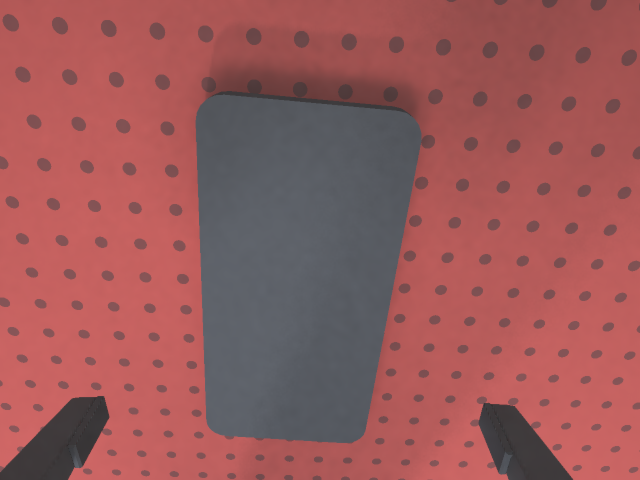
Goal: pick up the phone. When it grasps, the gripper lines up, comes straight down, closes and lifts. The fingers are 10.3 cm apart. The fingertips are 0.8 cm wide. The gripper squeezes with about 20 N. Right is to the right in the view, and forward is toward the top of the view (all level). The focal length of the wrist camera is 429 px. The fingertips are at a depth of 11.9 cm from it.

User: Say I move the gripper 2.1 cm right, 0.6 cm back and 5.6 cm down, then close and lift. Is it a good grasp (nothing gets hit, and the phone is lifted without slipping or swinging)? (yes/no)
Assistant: no
